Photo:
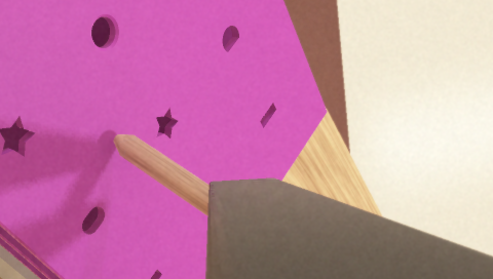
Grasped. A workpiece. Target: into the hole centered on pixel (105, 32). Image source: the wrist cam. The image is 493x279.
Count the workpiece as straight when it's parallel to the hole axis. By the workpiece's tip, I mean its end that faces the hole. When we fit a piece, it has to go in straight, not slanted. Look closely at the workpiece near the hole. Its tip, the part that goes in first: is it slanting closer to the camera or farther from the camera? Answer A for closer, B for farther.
A
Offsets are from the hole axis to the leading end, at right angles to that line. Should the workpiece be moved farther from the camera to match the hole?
No
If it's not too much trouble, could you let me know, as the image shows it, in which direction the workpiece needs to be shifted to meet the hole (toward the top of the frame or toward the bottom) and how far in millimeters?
Toward the top of the frame, 22.1 mm
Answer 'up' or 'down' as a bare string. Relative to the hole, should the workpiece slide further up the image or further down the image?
up
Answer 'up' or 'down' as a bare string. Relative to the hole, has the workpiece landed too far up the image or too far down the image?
down
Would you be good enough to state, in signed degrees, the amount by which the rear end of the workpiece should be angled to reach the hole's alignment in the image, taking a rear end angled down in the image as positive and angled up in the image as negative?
-17°
